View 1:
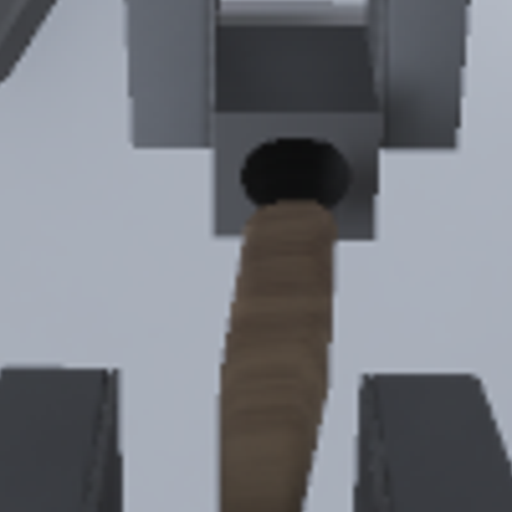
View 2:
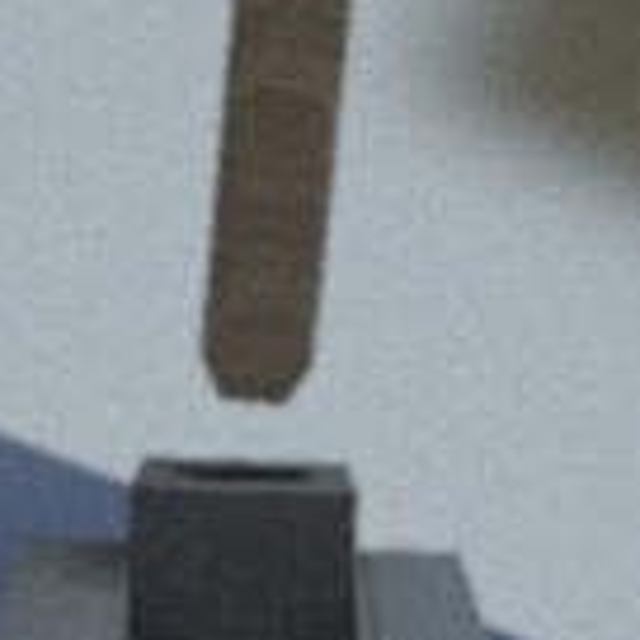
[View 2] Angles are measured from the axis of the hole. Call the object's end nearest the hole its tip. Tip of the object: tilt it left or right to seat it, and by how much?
Right by 3.7°
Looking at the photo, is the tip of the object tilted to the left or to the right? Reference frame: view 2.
To the left.
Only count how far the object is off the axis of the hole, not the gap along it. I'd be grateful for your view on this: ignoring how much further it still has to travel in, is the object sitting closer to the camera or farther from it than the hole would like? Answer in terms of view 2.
farther
